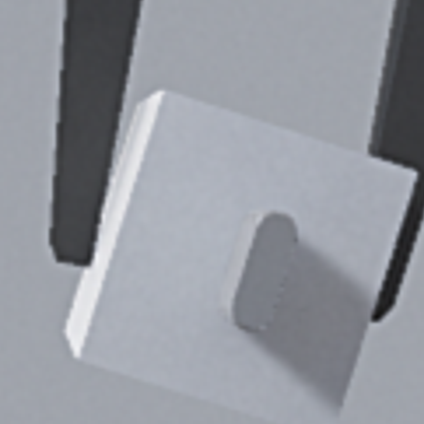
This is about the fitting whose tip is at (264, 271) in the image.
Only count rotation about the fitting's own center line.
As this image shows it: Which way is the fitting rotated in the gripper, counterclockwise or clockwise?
Clockwise
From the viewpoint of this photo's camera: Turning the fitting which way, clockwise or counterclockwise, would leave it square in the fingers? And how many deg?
7° counterclockwise
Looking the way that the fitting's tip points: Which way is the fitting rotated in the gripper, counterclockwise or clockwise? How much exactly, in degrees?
7° counterclockwise
